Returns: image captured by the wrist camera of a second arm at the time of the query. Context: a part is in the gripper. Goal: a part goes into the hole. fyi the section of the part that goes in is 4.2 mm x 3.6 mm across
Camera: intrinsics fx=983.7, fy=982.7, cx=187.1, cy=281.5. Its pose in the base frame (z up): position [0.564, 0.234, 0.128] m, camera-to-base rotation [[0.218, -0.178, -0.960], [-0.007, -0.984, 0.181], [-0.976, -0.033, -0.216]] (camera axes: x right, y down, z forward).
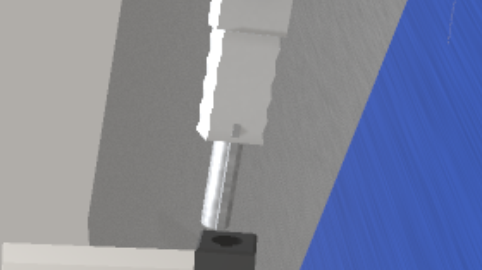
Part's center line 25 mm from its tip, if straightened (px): (227, 19)
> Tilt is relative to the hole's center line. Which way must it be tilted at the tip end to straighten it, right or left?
right
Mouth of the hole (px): (227, 240)
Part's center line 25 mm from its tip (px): (248, 22)
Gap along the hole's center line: 2.2 mm
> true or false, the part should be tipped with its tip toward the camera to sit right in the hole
true
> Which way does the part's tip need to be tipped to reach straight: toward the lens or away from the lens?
Toward the lens, by 2.5°.
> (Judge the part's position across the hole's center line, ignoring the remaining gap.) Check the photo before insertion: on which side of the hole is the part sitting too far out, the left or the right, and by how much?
The left, 1.7 mm
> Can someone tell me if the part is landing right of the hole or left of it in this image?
It's landing left of it.
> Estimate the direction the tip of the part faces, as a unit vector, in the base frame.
[-0.56, -0.83, 0.03]
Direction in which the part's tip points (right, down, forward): [-0.14, 0.91, 0.38]
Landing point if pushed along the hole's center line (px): (213, 241)
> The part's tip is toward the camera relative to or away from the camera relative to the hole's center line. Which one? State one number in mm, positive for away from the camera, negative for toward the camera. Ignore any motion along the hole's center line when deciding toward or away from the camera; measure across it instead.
-0.9
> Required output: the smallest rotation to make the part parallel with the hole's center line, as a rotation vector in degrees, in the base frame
[4, -3, 4]
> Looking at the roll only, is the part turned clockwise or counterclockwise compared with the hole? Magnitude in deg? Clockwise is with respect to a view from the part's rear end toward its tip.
Counterclockwise, 18.5 deg
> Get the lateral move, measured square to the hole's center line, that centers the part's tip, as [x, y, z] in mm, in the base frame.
[-0.3, 0.3, -1.8]
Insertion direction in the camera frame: [-0.05, 0.94, 0.34]
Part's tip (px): (214, 224)
